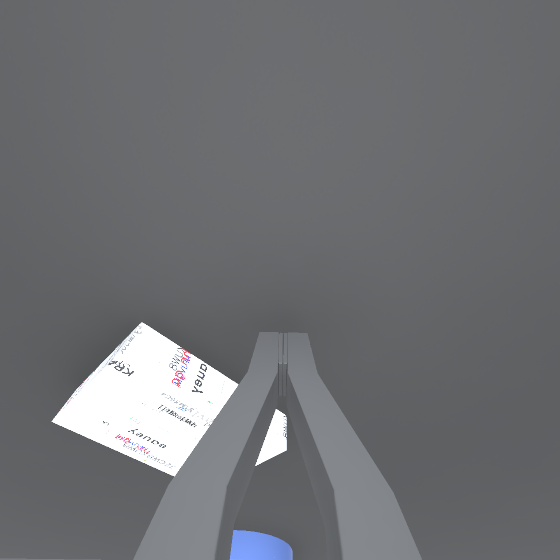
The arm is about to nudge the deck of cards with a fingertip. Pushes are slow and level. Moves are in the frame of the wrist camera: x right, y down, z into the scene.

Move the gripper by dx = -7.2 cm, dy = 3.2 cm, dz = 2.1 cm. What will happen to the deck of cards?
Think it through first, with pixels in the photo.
The push goes from (283, 348) to (122, 407).
In the photo, it goes mostly left.
The center of mass is at (178, 418). Projected to the push's height, it's at (175, 426).
The push's line passes above the center of mass.
Pushing left, above the center of mass, turns it counterclockwise.
Answer: It slides, and turns counterclockwise by about 45° (seen from above).

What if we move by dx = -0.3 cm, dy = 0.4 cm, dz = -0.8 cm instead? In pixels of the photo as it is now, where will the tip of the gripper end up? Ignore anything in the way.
(274, 366)
